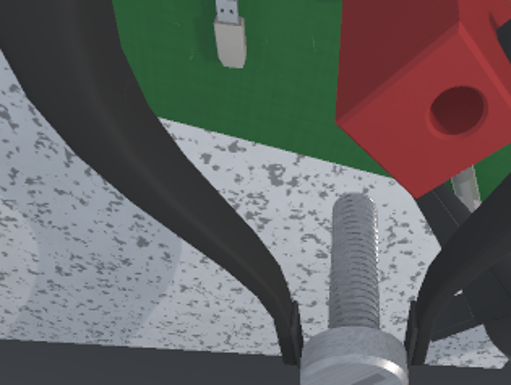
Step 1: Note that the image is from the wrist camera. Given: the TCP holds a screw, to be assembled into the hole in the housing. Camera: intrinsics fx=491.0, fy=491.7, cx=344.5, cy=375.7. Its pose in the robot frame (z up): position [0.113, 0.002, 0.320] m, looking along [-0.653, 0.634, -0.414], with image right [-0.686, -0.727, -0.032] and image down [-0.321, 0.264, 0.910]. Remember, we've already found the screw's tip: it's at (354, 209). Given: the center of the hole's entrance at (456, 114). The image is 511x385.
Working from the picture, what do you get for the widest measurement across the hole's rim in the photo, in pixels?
57

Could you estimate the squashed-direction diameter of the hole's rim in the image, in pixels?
46

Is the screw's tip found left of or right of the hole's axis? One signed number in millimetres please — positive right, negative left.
-26

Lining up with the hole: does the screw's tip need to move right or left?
Right

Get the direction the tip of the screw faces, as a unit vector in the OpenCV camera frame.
[0.01, -0.87, 0.50]

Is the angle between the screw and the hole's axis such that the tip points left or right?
Left

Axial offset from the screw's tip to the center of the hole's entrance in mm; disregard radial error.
16 mm

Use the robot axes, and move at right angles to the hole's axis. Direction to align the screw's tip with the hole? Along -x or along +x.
-x

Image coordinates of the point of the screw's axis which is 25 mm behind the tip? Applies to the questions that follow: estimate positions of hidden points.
(354, 282)

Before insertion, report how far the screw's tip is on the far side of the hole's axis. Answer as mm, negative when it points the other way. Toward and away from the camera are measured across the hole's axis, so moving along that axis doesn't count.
+13

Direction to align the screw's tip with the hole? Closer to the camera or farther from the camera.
Closer

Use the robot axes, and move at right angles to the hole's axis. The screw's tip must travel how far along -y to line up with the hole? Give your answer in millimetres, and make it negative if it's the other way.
+29

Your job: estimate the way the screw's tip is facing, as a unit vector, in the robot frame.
[-0.05, 0.08, -1.00]

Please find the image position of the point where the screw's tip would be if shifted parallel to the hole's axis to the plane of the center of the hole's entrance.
(356, 164)

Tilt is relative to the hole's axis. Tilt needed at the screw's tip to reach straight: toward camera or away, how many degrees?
Toward, 5°

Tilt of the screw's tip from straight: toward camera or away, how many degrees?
Away, 5°
